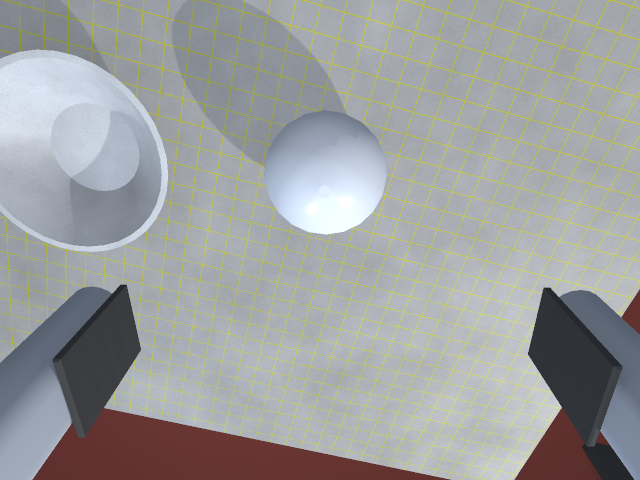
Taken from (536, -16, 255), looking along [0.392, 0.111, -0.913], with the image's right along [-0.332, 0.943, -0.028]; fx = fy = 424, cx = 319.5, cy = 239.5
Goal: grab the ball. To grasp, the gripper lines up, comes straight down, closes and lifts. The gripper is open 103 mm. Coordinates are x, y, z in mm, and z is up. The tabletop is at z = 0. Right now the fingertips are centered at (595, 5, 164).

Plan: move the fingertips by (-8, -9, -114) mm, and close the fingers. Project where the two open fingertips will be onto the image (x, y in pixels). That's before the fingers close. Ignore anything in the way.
(217, 168) and (426, 168)

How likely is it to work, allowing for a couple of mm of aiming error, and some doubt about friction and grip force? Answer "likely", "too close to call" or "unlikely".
too close to call

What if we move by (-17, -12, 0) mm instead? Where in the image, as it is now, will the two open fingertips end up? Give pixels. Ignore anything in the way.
(95, 247) and (525, 249)

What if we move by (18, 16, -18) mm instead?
(200, 344) and (526, 347)

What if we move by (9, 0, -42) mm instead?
(180, 271) and (469, 272)

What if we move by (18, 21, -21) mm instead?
(217, 342) and (536, 346)

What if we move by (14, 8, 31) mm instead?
(101, 465) and (601, 475)

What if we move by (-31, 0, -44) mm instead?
(207, 167) and (526, 166)
